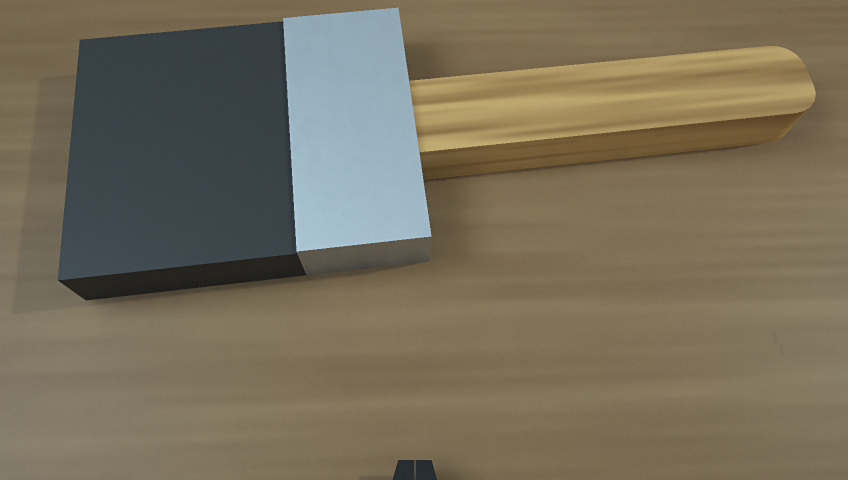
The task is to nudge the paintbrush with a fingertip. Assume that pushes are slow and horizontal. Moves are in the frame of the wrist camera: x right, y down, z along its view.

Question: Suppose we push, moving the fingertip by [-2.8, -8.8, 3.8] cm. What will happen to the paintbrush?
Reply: It slides, and turns clockwise by about 35° (seen from above).
